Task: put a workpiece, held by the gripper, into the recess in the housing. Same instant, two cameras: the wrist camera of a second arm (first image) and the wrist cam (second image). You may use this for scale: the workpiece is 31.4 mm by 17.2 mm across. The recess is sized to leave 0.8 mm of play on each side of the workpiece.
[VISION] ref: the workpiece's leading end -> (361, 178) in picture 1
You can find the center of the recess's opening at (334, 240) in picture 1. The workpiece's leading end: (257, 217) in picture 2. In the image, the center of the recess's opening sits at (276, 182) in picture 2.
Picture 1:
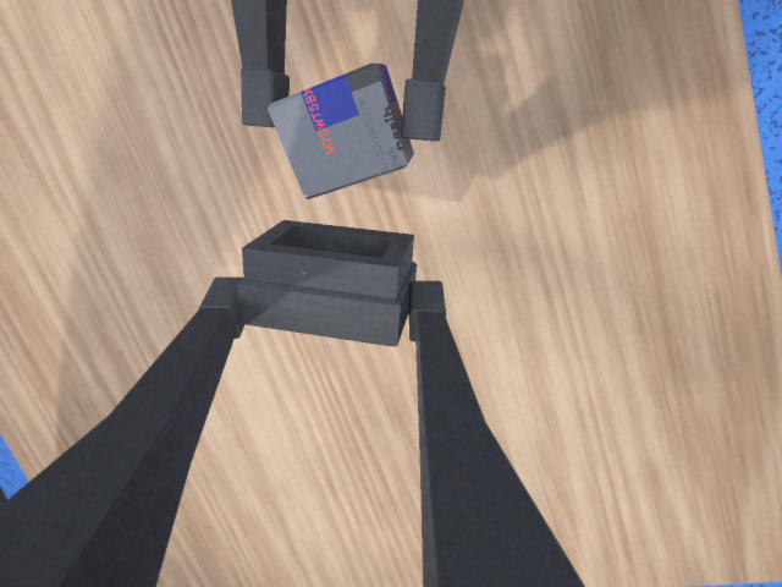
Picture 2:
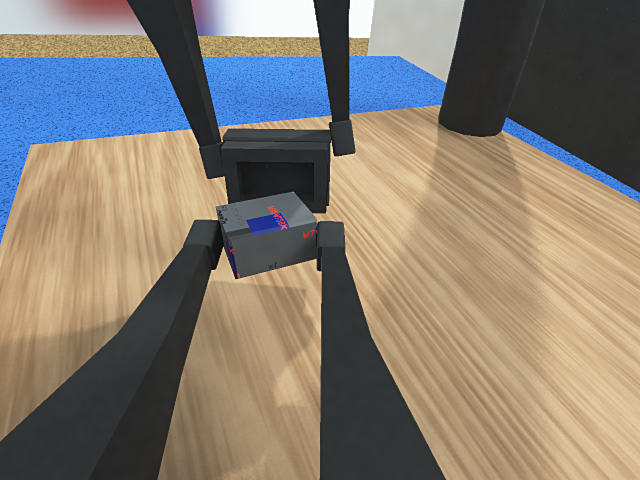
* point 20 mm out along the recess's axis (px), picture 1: (334, 172)
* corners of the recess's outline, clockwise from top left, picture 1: (269, 244), (293, 226), (394, 237), (381, 257)
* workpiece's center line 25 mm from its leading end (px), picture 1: (330, 91)
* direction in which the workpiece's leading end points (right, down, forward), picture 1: [0.33, 0.87, 0.36]
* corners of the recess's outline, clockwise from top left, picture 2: (235, 161), (313, 162), (313, 202), (240, 201)
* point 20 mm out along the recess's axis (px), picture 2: (270, 203)
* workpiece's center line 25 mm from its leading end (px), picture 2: (275, 247)
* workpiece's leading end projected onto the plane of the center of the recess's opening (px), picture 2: (263, 197)
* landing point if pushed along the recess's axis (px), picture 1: (359, 235)
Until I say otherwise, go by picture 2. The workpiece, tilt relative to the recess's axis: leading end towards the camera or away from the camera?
away
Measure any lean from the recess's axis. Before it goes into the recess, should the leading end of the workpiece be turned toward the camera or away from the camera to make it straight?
toward
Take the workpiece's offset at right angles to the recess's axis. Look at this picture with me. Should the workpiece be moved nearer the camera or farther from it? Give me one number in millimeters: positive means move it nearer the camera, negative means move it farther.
+8.8 mm
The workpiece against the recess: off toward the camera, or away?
away
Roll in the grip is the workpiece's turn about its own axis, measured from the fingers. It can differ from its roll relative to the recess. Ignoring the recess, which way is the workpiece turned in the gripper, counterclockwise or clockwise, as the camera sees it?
It's turned counterclockwise in the gripper.
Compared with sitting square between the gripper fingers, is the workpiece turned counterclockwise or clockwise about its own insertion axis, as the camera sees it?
Counterclockwise
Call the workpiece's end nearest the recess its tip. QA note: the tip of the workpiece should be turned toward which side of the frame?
Right
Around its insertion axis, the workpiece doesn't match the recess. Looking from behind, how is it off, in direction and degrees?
Counter-clockwise by 2°
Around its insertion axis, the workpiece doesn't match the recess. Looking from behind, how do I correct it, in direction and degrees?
Clockwise by 2°
